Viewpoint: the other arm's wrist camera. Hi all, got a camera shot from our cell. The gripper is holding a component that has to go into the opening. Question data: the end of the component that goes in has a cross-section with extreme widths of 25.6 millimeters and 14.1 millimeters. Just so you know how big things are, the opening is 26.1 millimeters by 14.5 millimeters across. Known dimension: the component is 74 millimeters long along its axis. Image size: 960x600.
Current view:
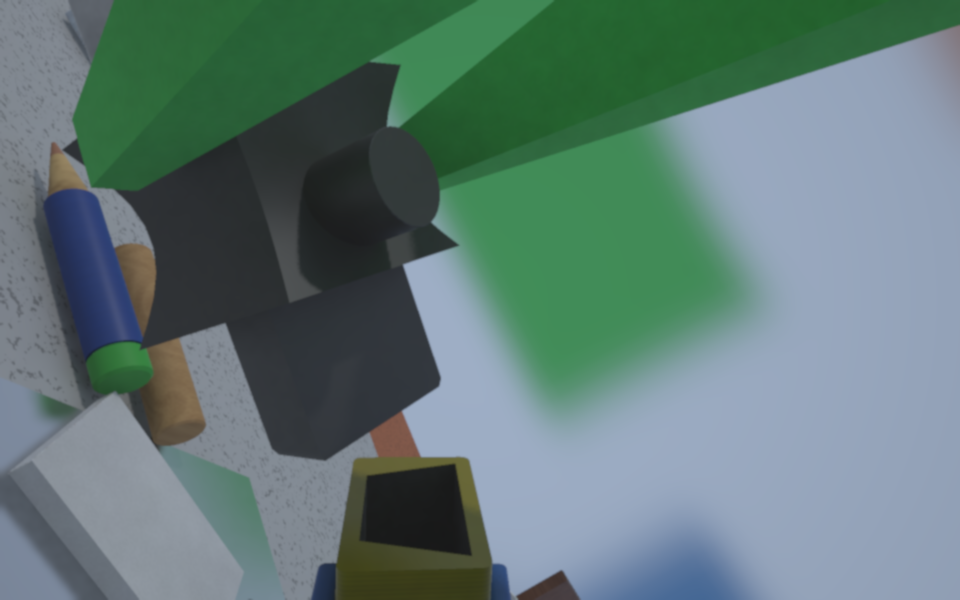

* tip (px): [354, 424]
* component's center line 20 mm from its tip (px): [307, 289]
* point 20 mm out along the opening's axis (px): [417, 373]
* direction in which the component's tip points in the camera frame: [0.31, 0.95, 0.10]
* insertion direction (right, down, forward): [-0.05, 0.98, 0.20]
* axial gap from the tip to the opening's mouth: 12 mm
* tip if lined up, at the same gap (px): [416, 424]
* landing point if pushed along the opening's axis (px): [353, 504]
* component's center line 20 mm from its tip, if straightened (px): [356, 284]
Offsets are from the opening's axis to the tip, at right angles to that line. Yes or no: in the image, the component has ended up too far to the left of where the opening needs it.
Yes
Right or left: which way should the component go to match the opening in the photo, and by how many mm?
Right, 9 mm
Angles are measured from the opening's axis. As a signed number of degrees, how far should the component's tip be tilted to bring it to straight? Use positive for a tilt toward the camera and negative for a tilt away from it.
-8.4°
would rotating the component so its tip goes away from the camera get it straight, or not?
yes
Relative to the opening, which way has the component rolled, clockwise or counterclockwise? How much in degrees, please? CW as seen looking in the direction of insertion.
38.2° clockwise
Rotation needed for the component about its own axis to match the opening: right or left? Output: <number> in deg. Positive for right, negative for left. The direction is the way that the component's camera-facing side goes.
38.2
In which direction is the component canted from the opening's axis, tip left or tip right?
right
